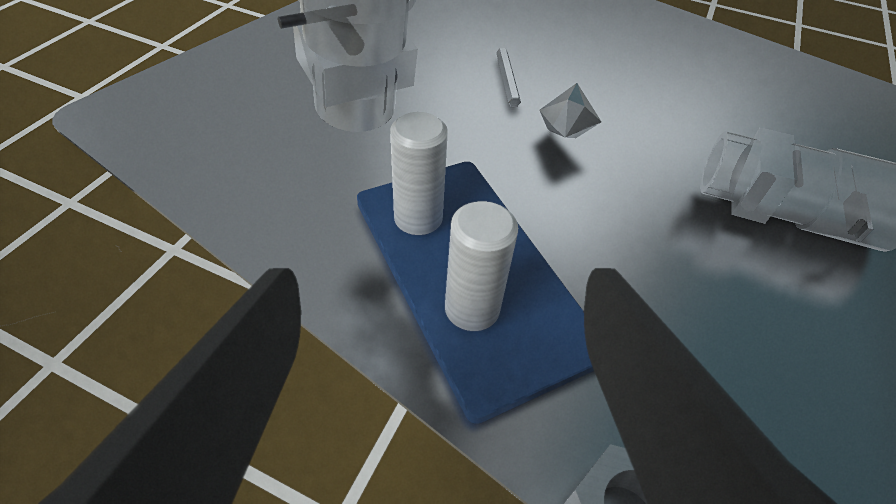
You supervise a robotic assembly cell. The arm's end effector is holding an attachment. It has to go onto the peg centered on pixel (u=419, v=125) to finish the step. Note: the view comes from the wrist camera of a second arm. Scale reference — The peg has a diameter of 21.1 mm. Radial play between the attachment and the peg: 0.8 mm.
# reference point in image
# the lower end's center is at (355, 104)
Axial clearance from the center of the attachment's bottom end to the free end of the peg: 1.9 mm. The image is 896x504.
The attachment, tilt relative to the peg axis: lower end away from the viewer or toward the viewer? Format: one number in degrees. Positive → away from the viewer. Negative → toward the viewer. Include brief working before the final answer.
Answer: Lower end at (355, 104)
30 mm back along its center line: (355, 31)
If it were straight, that would be at (347, 26)
The difference has a component of 4.4 px toward the viewer
At about 1.57 px/mm, that's 4.4 / 1.57 = 2.8 mm
Its top leans asin(2.8 / 30) = 5° that way, so its lower end points away from the viewer
Answer: 5
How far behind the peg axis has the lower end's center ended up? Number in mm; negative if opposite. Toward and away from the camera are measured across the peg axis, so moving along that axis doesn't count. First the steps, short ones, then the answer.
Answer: Lower end at (355, 104), peg at (419, 125)
Gap along the axis ≈ 1.9 mm
Pushed straight on, it lands at (355, 108)
Its miss has a component of 18.5 px away from the viewer
Scale that way ≈ 1.67 px/mm
Offset = 18.5 / 1.67 = 11.1 mm
Answer: 11.1
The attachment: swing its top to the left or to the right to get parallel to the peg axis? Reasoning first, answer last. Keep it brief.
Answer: Lower end at (355, 104)
30 mm back along its center line: (355, 31)
If it were straight, that would be at (347, 26)
The difference has a component of 8.1 px to the right
At about 3.12 px/mm, that's 8.1 / 3.12 = 2.6 mm
Its top leans asin(2.6 / 30) = 5° that way, so its lower end points to the left
Answer: Left
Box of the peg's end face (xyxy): [395, 111, 442, 140]
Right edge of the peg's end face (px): (442, 125)
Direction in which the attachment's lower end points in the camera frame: [-0.14, 0.56, 0.82]
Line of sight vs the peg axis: 53°
